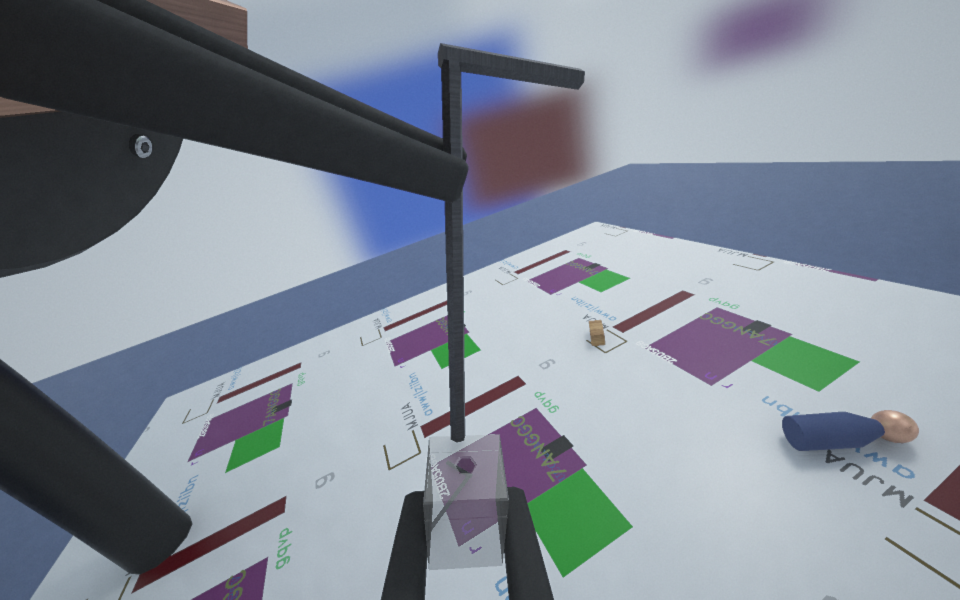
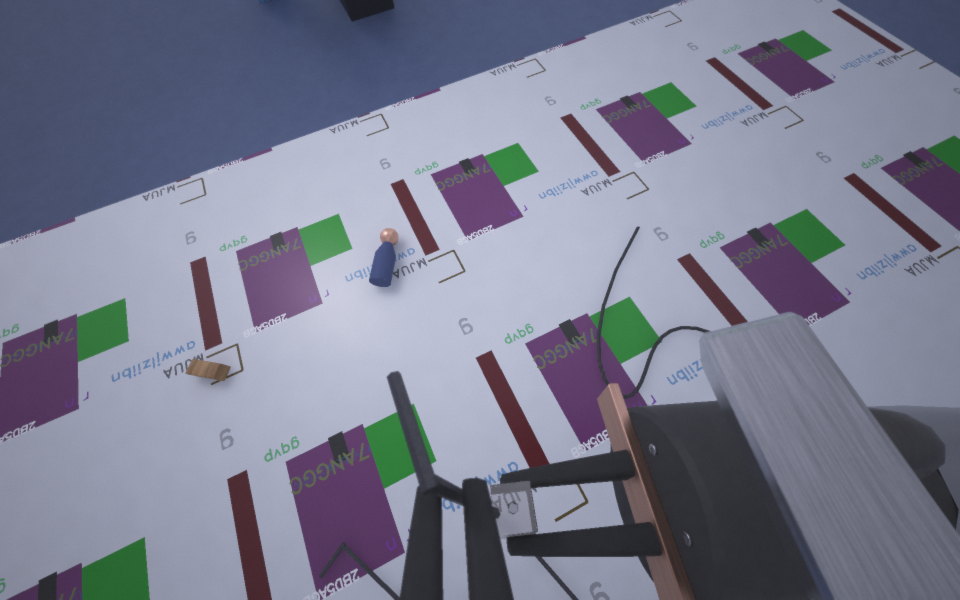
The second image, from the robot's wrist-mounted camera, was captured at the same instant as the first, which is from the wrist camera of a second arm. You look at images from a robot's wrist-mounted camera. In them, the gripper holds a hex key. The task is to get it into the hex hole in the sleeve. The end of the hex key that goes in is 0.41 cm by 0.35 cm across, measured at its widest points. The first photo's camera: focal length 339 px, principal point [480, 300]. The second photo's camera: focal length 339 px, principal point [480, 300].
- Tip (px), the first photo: [458, 438]
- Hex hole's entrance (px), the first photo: [465, 464]
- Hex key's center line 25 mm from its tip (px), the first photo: [456, 349]
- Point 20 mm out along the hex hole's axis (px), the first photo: [465, 402]
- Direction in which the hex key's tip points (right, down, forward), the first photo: [0.00, 0.96, 0.29]
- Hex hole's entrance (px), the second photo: [513, 507]
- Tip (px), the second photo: [496, 513]
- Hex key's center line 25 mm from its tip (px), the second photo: [483, 507]
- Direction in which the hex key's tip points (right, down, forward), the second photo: [0.22, 0.58, 0.78]
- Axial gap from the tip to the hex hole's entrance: 0.5 mm
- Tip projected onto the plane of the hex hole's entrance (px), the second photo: [496, 513]
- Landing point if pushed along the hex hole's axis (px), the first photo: [458, 439]

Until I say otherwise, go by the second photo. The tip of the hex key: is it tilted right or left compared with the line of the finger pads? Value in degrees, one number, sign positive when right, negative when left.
17

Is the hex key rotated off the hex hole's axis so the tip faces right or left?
Right

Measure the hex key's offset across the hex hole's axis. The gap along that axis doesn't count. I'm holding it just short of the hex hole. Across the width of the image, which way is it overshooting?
To the left.

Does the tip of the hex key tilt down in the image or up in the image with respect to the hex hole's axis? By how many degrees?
1° up

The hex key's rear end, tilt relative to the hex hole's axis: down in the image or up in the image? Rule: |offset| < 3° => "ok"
ok

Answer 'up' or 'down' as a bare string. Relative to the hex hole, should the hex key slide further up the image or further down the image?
up

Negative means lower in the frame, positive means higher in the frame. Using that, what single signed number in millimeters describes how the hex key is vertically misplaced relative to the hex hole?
-2.4 mm

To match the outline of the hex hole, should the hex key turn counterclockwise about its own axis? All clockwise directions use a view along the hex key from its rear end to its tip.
No

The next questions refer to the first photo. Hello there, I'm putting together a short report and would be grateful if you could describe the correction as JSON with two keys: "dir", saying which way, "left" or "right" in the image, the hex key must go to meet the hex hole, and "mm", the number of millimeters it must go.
{"dir": "right", "mm": 1.8}

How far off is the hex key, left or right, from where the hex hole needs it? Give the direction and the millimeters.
1.8 mm left

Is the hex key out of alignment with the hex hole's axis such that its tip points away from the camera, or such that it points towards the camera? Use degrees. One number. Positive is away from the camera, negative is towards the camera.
-10
